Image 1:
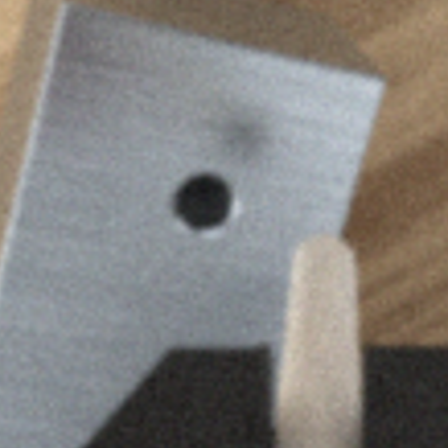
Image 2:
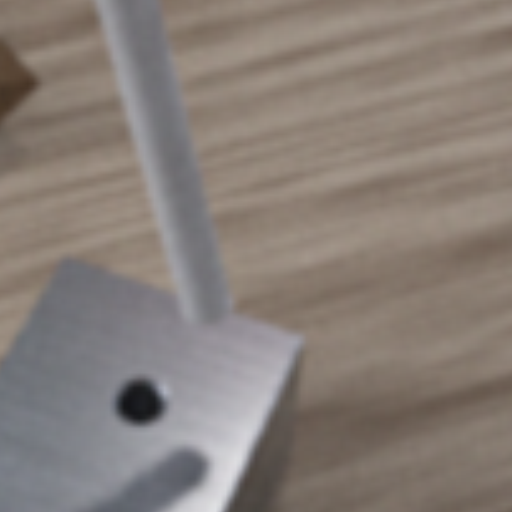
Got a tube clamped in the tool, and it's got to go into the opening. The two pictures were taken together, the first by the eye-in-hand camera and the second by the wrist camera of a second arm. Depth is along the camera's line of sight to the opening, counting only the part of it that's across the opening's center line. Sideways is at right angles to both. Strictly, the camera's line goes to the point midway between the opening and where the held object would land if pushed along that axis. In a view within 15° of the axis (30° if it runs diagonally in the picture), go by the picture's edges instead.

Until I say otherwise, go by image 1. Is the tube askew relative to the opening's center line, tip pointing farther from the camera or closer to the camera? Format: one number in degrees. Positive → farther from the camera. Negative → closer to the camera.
13
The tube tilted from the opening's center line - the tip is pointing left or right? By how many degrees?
right, 7°
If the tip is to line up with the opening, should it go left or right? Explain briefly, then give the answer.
Tip at (324, 263), opening at (204, 204)
Gap along the axis ≈ 21.6 mm
Pushed straight in, it lands at (283, 194)
Its miss has a component of 74.4 px right
Scale that way ≈ 9.15 px/mm
Offset = 74.4 / 9.15 = 8.1 mm
So: left
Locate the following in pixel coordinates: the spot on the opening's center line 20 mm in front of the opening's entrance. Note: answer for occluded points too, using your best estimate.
(235, 270)
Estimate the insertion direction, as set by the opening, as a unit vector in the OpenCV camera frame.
[-0.28, -0.37, 0.89]
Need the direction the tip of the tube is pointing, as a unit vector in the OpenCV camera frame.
[-0.07, -0.23, 0.97]
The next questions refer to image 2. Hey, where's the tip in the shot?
(208, 307)
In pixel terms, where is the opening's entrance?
(140, 401)
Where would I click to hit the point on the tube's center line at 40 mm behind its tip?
(134, 26)
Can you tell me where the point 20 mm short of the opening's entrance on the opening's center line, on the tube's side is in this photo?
(135, 312)
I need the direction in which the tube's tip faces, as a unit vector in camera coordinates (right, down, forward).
[0.17, 0.69, 0.70]
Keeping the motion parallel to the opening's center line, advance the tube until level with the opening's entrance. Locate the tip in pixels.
(207, 404)
